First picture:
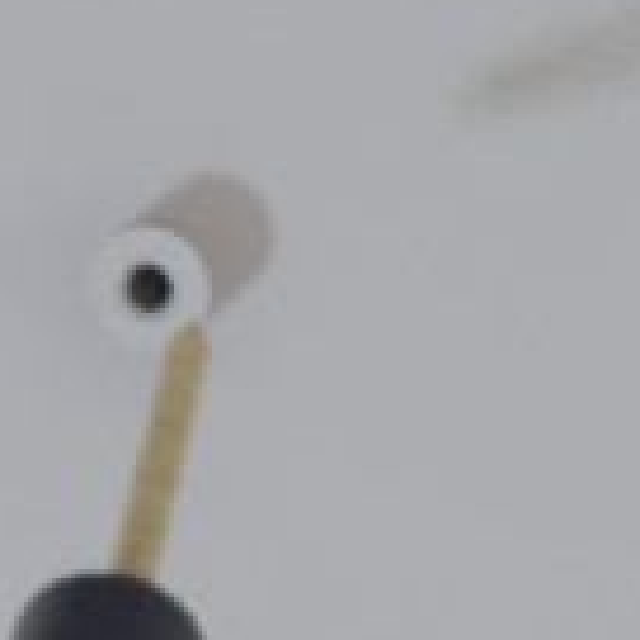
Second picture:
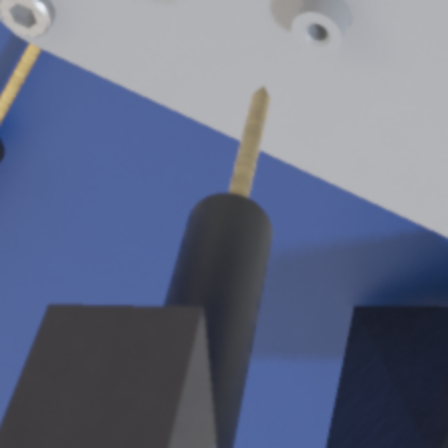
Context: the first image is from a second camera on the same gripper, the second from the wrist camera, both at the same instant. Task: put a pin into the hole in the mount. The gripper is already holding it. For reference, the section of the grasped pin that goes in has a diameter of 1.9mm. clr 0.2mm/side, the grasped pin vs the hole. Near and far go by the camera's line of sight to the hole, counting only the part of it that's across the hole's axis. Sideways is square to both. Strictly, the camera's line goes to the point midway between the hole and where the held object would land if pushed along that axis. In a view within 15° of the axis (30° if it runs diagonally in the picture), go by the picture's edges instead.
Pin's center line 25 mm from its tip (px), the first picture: [125, 600]
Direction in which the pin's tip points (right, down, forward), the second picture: [0.00, -0.62, 0.78]
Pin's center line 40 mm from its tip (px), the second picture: [214, 295]
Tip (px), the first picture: [195, 322]

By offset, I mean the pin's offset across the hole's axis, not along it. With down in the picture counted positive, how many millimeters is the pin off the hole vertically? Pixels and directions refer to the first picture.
0.6 mm

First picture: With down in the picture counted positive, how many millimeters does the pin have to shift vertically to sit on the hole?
-0.6 mm

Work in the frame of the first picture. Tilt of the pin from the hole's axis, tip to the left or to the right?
Right

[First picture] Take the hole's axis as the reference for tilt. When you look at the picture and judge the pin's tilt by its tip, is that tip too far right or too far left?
The tip is too far right.
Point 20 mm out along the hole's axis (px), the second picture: [259, 158]
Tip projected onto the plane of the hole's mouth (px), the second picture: [296, 18]
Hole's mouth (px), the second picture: [316, 34]

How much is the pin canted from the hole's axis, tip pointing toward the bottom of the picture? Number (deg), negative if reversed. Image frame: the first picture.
-20

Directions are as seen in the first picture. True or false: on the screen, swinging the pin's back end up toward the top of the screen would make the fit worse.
False
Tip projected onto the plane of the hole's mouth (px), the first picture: [206, 302]
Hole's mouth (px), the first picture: [148, 288]
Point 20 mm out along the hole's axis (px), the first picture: [121, 322]
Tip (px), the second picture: [263, 87]
